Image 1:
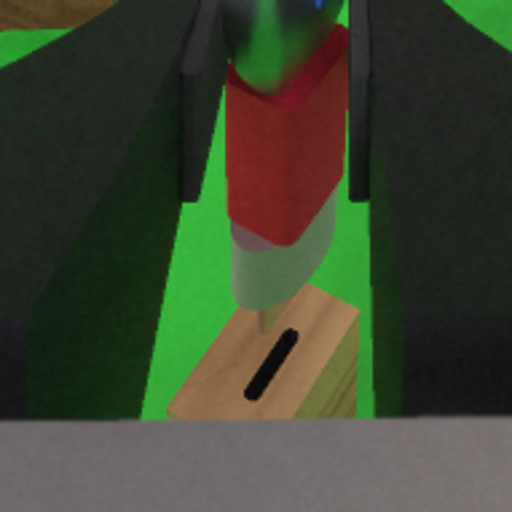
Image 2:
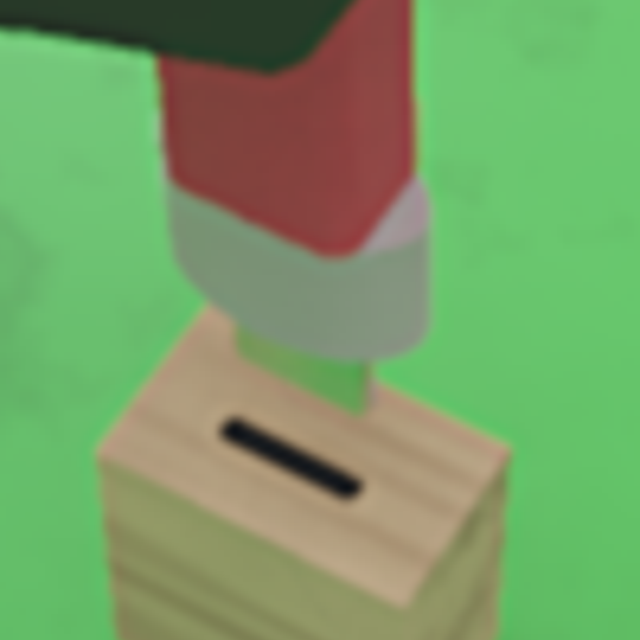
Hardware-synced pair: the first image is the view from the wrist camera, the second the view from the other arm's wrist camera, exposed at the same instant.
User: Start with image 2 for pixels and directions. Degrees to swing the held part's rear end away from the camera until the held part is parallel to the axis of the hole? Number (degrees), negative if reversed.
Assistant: 1
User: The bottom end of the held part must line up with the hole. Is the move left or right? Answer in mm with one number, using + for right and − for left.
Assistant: -1.1
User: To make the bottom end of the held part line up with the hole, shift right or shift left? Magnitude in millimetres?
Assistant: Left, 1.1 mm
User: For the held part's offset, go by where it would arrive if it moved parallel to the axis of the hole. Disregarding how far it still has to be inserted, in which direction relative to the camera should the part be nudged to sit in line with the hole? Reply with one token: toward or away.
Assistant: away
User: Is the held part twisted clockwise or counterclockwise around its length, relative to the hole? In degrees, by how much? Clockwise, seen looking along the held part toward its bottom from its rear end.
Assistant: 0°
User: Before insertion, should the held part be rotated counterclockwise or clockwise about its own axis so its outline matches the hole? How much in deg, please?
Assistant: 0°
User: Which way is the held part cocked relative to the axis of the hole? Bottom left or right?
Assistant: Right
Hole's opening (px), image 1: (272, 364)
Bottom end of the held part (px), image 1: (283, 302)
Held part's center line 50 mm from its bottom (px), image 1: (289, 52)
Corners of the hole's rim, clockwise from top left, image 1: (287, 325), (302, 334), (256, 404), (240, 395)
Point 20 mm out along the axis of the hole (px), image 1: (270, 276)
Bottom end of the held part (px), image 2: (305, 379)
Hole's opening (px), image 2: (290, 459)
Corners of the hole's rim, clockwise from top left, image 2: (230, 411), (370, 481), (352, 507), (211, 436)
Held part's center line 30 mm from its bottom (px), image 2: (288, 112)
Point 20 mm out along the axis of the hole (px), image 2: (287, 296)
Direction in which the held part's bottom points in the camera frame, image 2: [0.00, 0.62, 0.79]
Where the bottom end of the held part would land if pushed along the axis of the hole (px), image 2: (306, 477)
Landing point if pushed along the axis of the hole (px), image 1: (283, 356)
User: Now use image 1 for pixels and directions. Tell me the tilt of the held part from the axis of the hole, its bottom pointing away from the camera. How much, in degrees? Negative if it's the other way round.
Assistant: 2
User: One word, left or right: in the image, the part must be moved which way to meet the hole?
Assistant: left
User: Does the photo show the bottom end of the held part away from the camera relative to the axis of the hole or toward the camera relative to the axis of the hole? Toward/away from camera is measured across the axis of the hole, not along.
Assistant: Away
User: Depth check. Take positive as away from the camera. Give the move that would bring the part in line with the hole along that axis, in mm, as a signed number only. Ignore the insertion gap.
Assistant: -1.1
